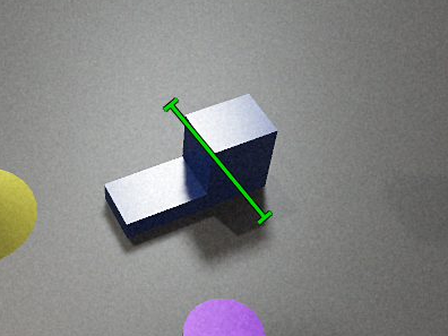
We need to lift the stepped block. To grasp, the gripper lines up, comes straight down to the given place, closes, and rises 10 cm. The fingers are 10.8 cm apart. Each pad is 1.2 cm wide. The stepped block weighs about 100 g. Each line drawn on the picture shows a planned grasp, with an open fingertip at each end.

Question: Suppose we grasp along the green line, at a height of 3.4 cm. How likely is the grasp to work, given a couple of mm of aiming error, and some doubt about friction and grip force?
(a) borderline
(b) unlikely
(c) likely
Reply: c
